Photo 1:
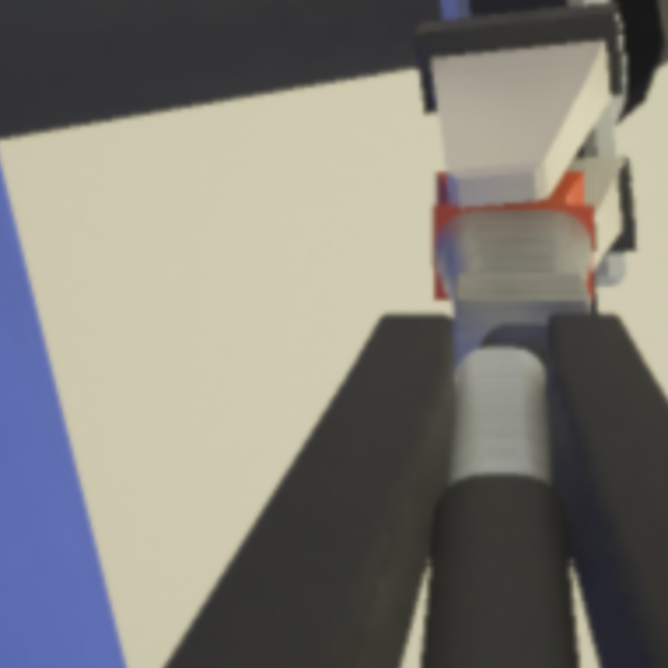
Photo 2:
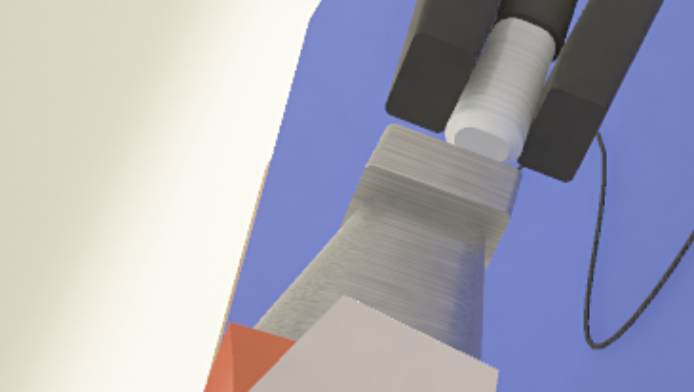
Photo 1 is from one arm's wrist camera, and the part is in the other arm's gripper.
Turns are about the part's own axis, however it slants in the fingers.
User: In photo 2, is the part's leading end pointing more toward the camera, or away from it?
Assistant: Away

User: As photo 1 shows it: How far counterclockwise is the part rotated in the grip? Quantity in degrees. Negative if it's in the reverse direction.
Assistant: -7

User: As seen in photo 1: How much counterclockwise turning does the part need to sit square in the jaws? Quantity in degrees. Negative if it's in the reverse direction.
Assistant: 7

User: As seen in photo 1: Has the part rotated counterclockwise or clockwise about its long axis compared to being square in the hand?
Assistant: Clockwise
